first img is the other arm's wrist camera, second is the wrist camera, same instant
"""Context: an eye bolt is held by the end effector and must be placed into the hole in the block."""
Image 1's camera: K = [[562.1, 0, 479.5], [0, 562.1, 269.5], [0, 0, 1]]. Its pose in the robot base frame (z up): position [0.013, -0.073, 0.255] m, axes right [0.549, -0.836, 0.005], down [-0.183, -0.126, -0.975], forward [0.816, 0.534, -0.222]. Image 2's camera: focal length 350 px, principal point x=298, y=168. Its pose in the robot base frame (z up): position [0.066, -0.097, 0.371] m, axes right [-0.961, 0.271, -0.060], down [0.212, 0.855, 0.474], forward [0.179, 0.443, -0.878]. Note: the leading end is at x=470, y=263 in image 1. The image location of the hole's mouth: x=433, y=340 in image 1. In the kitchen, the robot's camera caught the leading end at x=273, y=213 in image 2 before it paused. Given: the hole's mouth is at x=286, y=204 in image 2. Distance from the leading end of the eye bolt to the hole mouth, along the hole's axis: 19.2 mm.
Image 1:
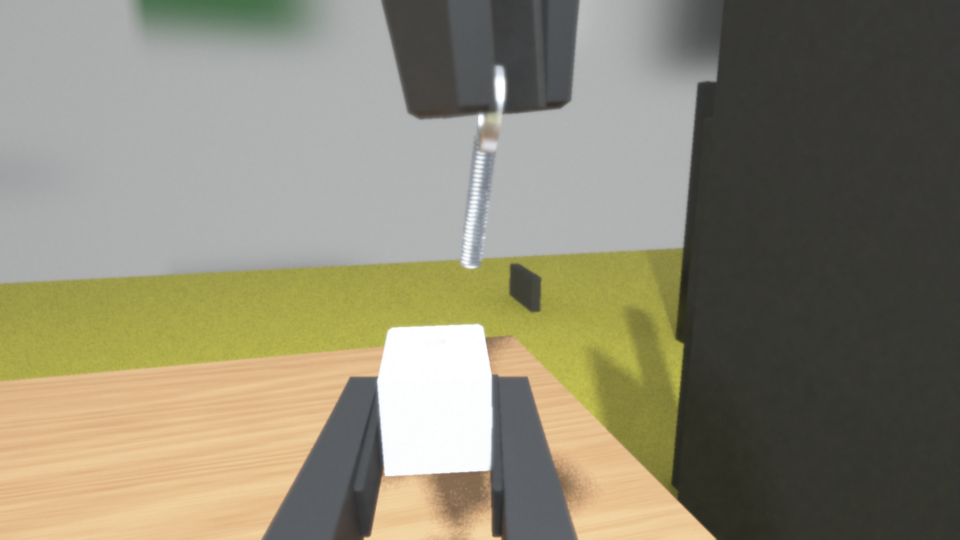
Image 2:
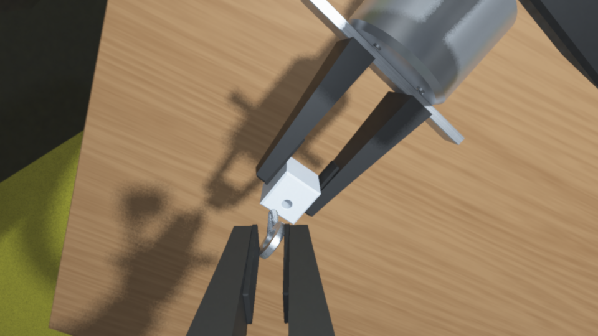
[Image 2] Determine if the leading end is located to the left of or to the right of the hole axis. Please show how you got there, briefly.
Leading end at x=273, y=213, hole at x=286, y=204
Gap along the axis ≈ 19.2 mm
Pushed straight in, it lands at x=275, y=194
Its miss has a component of 12.4 px to the left
Scale that way ≈ 1.81 px/mm
Offset = 12.4 / 1.81 = 6.9 mm
So: left
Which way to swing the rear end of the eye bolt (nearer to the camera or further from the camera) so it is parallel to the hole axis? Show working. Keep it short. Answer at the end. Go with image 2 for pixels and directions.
Leading end at x=273, y=213
30 mm back along its center line: x=272, y=236
If it were straight, that would be at x=269, y=251
The difference has a component of 14.5 px nearer to the camera
At about 1.95 px/mm, that's 14.5 / 1.95 = 7.4 mm
Its rear end leans asin(7.4 / 30) = 14° that way, so its leading end points further from the camera
So: further
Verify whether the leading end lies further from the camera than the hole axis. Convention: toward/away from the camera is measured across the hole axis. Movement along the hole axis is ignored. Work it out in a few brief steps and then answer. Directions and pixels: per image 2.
Image 2: leading end at x=273, y=213, hole at x=286, y=204
Image 1: leading end at x=470, y=263, hole at x=433, y=340
Let g be the gap along the axis, d the offset away from image 2's camera, and s the offset to the right in image 2
s ≈ -6.8 mm
In image 2 it looks 4.6 mm out along the axis: 0.51 g + 0.86 d + 0.03 s = 4.6
In image 1 it looks 16.7 mm out along the axis: 0.9 g + 0.37 d - 0.22 s = 16.7
Solving: g = 19.3 mm, d = -5.9 mm
So: no
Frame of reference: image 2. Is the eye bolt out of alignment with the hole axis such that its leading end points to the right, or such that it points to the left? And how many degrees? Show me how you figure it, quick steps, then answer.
Leading end at x=273, y=213
30 mm back along its center line: x=272, y=236
If it were straight, that would be at x=269, y=251
The difference has a component of 1.7 px to the right
At about 2.4 px/mm, that's 1.7 / 2.4 = 0.7 mm
Its rear end leans asin(0.7 / 30) = 1° that way, so its leading end points to the left
So: left, 1°
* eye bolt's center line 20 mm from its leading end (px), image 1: x=480, y=179
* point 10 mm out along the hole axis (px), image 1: x=431, y=301
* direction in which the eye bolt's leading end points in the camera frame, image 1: [-0.12, 0.85, 0.51]
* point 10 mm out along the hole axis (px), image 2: x=286, y=214
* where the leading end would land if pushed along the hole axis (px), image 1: x=471, y=341
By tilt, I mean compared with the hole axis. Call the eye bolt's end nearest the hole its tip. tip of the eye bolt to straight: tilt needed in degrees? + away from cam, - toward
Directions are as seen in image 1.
-13°
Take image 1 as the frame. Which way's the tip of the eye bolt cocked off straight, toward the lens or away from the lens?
Away
